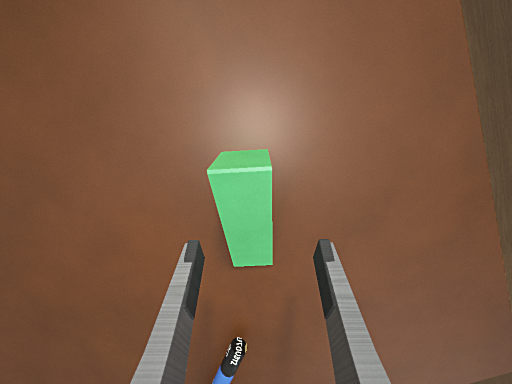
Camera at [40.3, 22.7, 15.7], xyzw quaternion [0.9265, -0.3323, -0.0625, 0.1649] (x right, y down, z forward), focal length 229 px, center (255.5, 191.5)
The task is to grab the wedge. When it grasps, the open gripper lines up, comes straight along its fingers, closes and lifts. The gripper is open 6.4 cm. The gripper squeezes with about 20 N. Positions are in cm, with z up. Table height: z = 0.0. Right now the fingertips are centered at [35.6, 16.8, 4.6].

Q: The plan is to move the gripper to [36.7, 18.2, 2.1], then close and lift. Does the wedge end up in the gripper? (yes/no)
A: yes

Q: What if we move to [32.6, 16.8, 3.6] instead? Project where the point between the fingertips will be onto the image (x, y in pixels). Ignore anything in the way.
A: [223, 264]

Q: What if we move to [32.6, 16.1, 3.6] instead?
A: [230, 271]

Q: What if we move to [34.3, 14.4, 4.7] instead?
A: [267, 286]

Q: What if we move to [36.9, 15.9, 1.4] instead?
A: [282, 219]

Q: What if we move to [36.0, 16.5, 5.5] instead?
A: [269, 257]

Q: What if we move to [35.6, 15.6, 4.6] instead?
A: [271, 262]

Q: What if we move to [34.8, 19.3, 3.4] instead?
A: [223, 215]
